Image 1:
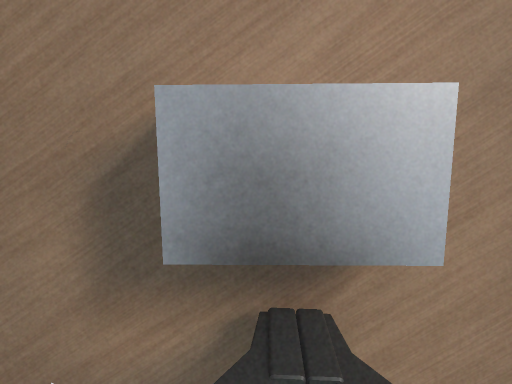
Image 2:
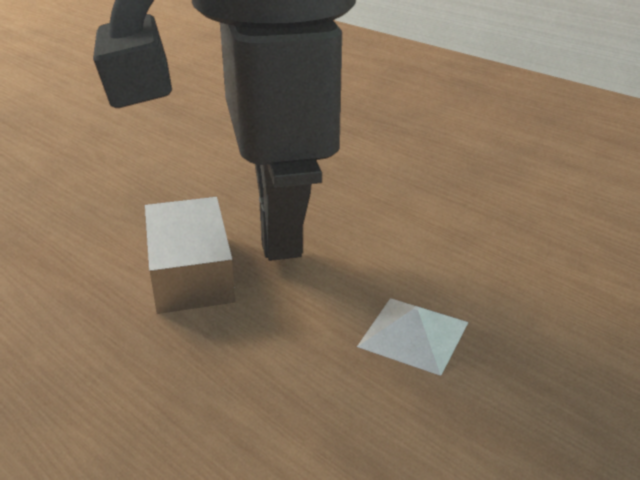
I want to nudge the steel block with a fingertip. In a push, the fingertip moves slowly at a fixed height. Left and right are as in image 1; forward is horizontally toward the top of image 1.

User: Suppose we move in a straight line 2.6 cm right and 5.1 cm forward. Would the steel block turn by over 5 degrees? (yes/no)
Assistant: yes

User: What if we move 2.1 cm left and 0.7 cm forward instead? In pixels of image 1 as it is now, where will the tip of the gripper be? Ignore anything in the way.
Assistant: [220, 320]

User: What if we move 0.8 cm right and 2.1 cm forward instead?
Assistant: [324, 275]

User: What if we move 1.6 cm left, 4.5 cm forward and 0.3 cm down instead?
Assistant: [239, 189]
